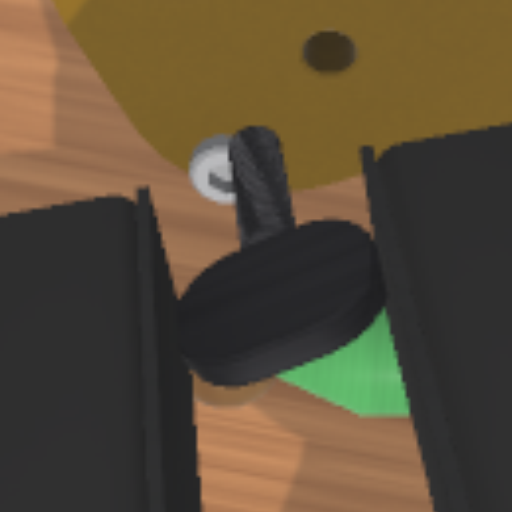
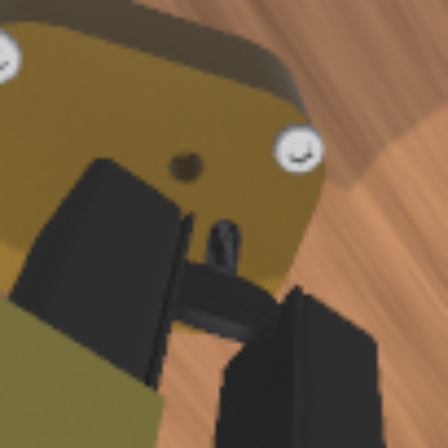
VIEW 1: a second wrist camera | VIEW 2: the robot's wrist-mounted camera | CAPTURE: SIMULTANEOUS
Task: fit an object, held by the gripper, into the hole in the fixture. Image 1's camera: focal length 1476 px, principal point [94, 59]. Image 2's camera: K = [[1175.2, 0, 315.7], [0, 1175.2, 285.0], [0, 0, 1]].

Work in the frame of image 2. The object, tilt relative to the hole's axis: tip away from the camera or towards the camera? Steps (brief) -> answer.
Tip at [225, 233]
20 mm back along its center line: [212, 316]
If it were straight, that would be at [242, 321]
The difference has a component of 9.2 px towards the camera
At about 8.04 px/mm, that's 9.2 / 8.04 = 1.1 mm
Its rear end leans asin(1.1 / 20) = 3° that way, so its tip points away from the camera
Final answer: Away
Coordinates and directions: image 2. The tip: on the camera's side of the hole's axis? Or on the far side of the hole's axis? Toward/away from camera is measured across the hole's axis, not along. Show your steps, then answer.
Image 2: tip at [225, 233], hole at [186, 167]
Image 1: tip at [254, 146], hole at [329, 54]
Let g be the gap along the axis, d the offset away from image 2's camera, and s the offset to the right in image 2
s ≈ 3.3 mm
In image 2 it looks 8.4 mm out along the axis: 0.42 g + 0.91 d - 0.02 s = 8.4
In image 1 it looks 6.8 mm out along the axis: 0.61 g - 0.49 d + 0.62 s = 6.8
Solving: g = 11.1 mm, d = 4.2 mm
Final answer: Far side
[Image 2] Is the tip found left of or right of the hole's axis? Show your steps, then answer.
Tip at [225, 233], hole at [186, 167]
Gap along the axis ≈ 11.2 mm
Pushed straight in, it lands at [217, 193]
Its miss has a component of 26.3 px right
Scale that way ≈ 7.9 px/mm
Offset = 26.3 / 7.9 = 3.3 mm
Final answer: Right
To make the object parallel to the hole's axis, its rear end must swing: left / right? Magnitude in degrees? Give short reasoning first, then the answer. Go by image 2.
Tip at [225, 233]
20 mm back along its center line: [212, 316]
If it were straight, that would be at [242, 321]
The difference has a component of 28.5 px left
At about 9.53 px/mm, that's 28.5 / 9.53 = 3.0 mm
Its rear end leans asin(3.0 / 20) = 9° that way, so its tip points right
Final answer: Right, 9 deg
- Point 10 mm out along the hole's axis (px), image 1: [328, 137]
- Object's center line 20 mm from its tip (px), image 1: [283, 334]
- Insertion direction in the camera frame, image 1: [0.13, -0.61, 0.78]
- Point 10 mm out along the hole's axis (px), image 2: [191, 202]
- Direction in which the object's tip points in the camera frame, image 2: [0.00, -0.47, 0.88]
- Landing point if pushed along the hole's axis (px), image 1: [260, 54]
